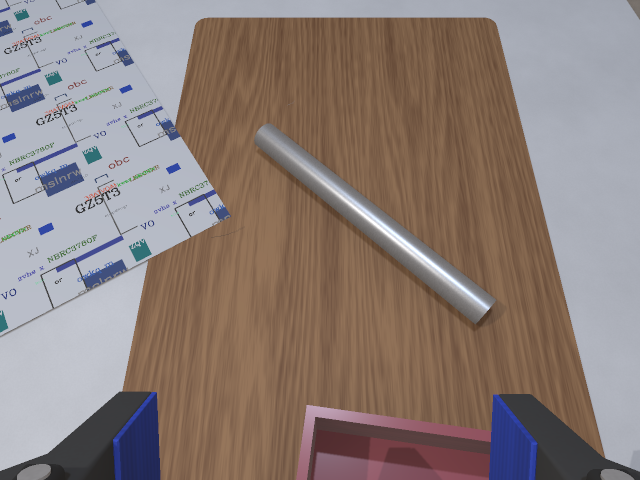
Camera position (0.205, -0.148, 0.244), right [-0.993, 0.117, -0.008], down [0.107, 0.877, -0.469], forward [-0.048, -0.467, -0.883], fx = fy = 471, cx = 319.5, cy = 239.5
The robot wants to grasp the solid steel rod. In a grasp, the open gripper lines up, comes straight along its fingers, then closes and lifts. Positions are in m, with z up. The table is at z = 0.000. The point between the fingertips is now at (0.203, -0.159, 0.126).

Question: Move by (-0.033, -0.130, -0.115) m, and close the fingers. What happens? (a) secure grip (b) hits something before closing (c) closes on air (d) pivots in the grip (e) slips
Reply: e

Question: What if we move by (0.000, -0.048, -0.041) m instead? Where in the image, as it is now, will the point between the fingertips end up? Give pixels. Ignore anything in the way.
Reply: (307, 305)

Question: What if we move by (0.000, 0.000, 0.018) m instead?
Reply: (324, 431)

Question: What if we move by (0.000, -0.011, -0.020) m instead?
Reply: (319, 402)
